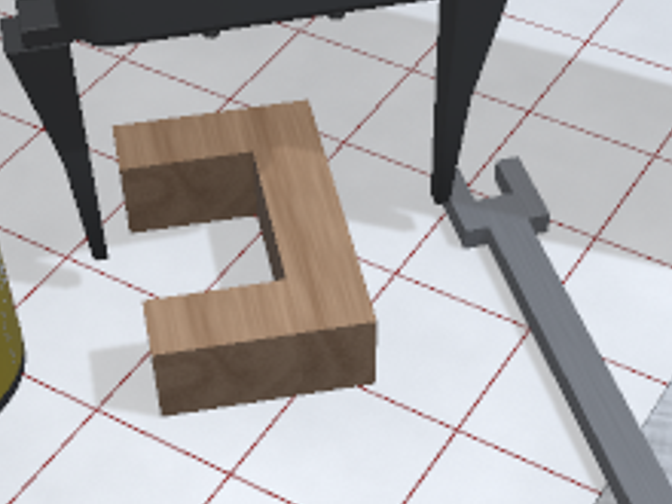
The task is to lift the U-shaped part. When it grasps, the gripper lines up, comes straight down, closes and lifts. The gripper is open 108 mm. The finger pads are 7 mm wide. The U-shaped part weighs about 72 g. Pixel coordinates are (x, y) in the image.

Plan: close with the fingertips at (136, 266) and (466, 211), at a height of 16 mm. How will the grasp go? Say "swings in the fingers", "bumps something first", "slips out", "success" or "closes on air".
success
